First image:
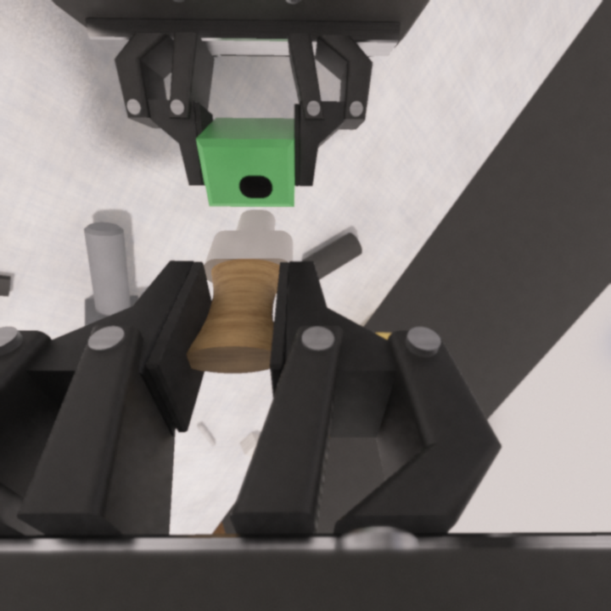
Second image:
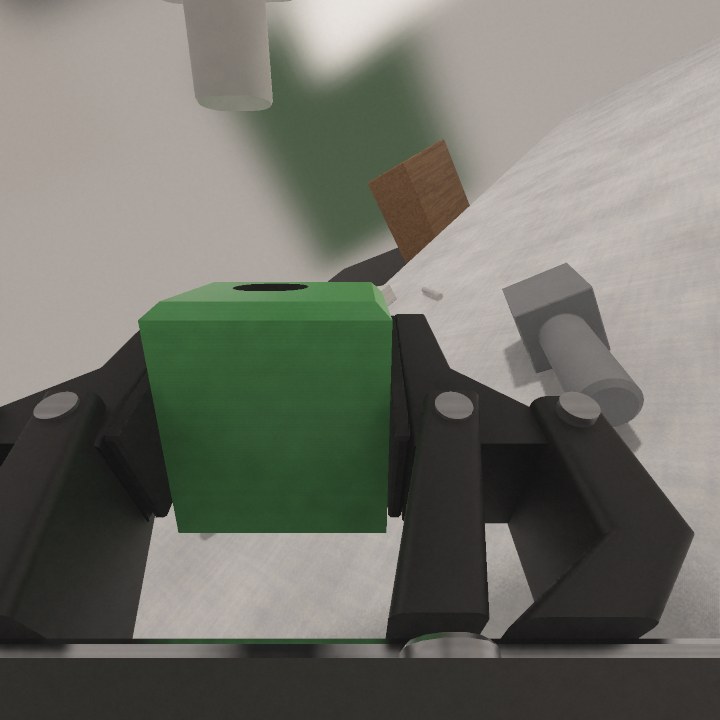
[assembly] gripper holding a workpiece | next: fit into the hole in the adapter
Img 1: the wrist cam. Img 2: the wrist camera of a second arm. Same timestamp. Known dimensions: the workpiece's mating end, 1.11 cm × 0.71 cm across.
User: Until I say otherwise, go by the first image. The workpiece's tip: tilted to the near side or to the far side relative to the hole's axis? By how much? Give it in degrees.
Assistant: Near side, 1°
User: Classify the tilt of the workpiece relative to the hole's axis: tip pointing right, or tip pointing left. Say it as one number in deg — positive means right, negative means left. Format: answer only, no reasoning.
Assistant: -1
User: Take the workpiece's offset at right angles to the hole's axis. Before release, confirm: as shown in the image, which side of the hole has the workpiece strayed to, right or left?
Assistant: Right
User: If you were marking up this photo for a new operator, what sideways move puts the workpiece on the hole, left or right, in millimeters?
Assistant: Left, 3 mm
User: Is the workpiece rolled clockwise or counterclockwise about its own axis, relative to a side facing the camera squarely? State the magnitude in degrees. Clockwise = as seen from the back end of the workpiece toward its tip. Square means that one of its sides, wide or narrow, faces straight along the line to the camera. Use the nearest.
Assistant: Counterclockwise, 14°
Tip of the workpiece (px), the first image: (257,220)
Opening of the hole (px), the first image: (255,187)
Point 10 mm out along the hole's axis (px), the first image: (252,197)
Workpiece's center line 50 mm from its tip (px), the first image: (236,339)
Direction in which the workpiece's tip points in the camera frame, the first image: [-0.03, -0.66, 0.75]
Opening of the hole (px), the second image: (271,287)
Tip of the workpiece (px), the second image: (235,103)
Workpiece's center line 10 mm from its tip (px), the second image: (226,20)
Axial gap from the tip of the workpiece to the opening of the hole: 27 mm
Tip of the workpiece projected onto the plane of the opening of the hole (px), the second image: (251,286)
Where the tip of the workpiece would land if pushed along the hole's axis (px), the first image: (264,187)
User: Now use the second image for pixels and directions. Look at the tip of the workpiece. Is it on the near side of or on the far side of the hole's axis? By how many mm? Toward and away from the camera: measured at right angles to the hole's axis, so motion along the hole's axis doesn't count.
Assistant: Far side, 1 mm
